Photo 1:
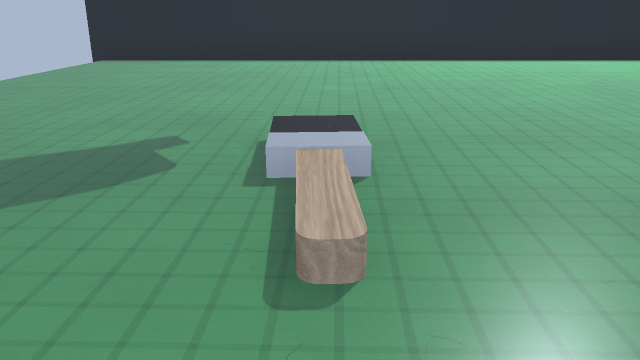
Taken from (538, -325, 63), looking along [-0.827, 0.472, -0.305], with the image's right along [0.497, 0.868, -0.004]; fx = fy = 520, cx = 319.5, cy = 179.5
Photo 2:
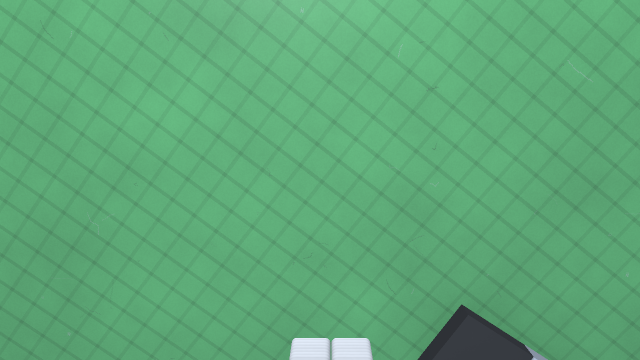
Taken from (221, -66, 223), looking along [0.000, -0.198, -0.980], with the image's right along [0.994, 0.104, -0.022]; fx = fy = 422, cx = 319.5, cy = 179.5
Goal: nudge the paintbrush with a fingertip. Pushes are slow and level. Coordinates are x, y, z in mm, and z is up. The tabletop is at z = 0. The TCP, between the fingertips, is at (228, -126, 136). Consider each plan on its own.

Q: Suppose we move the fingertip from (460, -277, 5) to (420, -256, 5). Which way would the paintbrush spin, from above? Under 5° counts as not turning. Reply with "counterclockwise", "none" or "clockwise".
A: none

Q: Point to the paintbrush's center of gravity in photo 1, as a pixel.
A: (318, 159)

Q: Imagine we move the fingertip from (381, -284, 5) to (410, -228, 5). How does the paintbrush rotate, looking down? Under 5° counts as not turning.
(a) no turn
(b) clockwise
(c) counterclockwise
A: c

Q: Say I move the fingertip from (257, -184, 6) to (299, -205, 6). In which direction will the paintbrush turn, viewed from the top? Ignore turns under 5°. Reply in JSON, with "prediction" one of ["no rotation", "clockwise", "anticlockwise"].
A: {"prediction": "no rotation"}
